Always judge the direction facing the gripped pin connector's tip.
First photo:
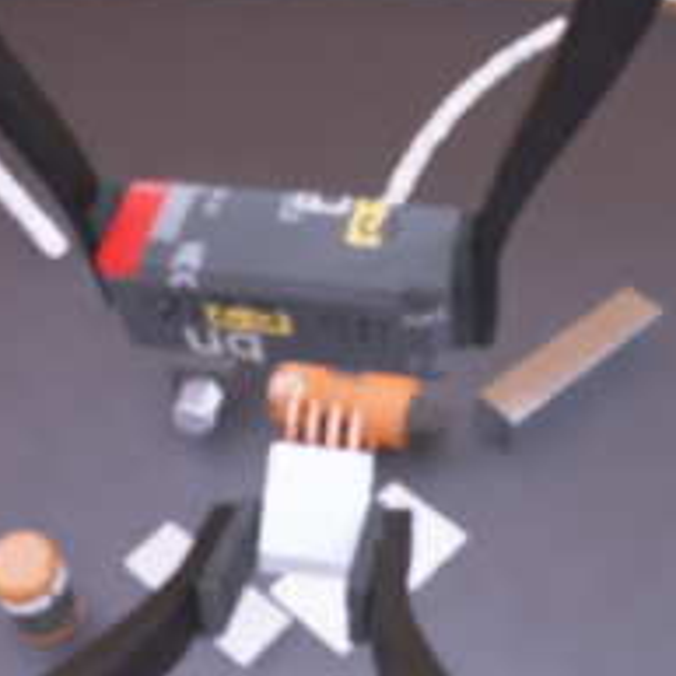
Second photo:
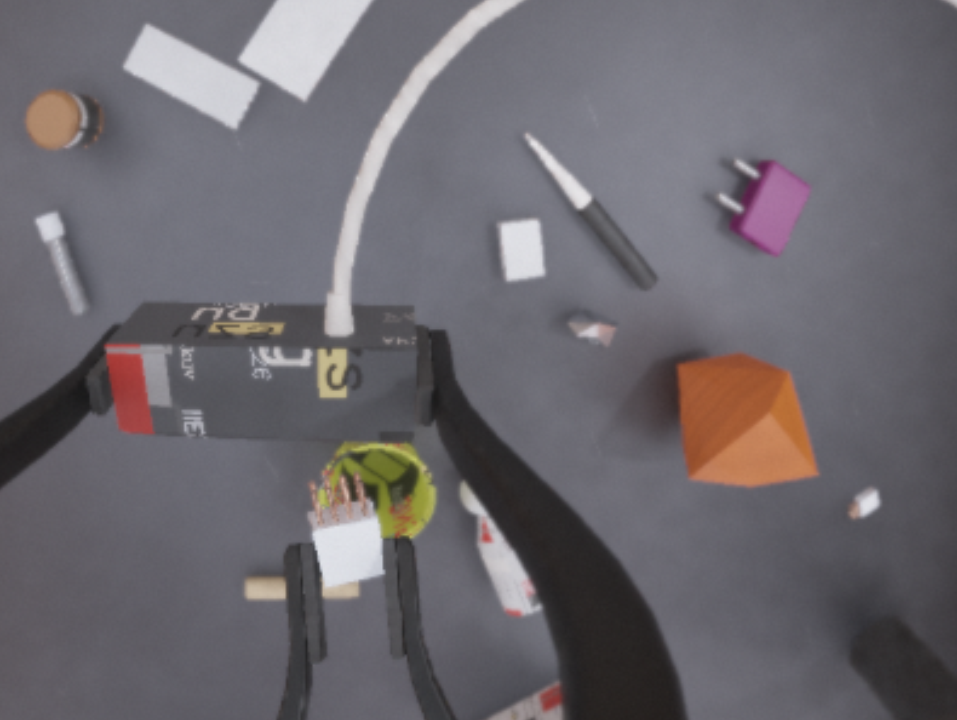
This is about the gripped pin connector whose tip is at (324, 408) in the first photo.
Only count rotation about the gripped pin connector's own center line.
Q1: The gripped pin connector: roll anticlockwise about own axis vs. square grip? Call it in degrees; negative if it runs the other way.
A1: 14
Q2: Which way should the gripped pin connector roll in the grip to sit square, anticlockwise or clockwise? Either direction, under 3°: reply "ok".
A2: Clockwise
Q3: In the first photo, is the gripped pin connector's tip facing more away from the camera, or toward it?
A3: Away
